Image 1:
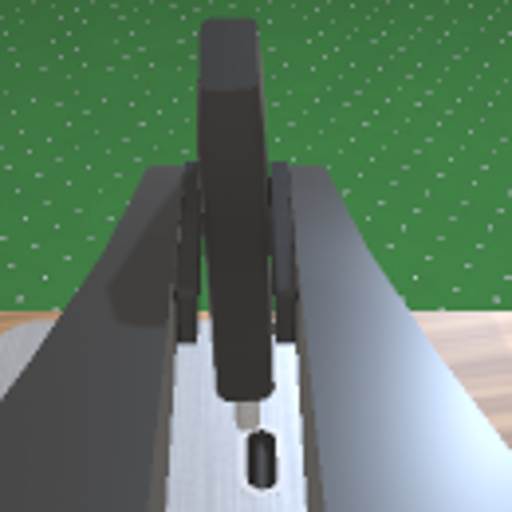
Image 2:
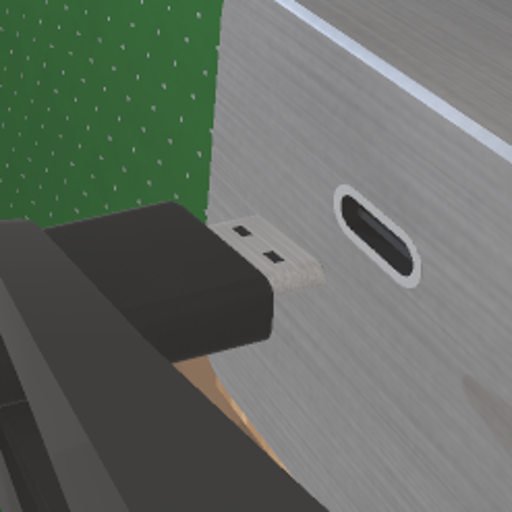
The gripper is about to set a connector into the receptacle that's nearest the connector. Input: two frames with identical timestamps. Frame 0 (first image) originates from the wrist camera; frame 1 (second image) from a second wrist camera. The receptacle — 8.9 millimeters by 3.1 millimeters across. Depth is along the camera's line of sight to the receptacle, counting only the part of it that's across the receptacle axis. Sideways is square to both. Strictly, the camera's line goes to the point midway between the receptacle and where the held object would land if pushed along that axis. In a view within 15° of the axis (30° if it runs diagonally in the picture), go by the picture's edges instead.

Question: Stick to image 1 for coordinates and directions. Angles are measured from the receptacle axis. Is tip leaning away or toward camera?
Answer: away
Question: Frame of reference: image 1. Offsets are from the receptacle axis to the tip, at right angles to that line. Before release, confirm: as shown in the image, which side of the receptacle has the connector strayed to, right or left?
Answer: Left
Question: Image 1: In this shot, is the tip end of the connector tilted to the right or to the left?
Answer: It's tilted to the right.
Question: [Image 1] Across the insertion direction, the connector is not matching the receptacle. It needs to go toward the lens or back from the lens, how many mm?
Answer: Toward the lens, 0.9 mm.
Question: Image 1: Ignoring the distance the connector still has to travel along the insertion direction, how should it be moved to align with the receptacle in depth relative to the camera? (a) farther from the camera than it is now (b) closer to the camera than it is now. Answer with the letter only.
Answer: b
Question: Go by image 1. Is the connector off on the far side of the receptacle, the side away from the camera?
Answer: Yes
